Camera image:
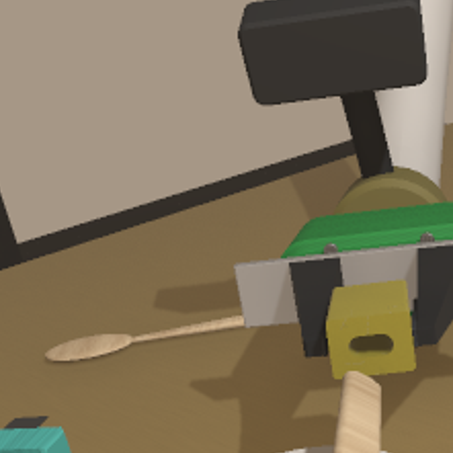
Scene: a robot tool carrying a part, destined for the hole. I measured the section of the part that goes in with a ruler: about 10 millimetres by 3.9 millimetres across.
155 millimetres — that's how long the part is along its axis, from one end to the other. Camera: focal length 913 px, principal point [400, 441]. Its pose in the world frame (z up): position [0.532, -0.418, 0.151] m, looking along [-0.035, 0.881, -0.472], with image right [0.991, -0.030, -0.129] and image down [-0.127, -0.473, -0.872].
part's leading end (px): [362, 379]
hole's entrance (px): [371, 345]
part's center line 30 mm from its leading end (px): [359, 426]
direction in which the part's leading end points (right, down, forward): [-0.01, -0.40, 0.92]
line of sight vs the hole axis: 17°
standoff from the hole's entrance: 24 mm
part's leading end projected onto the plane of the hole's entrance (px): [364, 349]
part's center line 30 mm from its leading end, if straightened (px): [359, 424]
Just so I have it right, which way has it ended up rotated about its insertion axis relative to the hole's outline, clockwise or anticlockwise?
Clockwise
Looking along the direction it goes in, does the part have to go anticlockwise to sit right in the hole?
Yes
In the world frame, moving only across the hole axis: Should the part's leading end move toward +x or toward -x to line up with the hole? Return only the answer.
+x
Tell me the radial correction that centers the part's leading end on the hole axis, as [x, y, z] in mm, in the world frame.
[2.0, 0.1, 0.8]
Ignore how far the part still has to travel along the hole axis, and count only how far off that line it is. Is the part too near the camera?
No
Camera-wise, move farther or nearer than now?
Nearer
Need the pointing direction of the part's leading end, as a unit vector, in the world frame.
[0.01, 1.00, -0.08]
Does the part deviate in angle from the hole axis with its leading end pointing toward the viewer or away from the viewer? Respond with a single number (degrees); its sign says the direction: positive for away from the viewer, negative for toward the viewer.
-1
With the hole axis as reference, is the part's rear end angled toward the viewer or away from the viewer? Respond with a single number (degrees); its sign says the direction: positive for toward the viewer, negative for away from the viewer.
-1
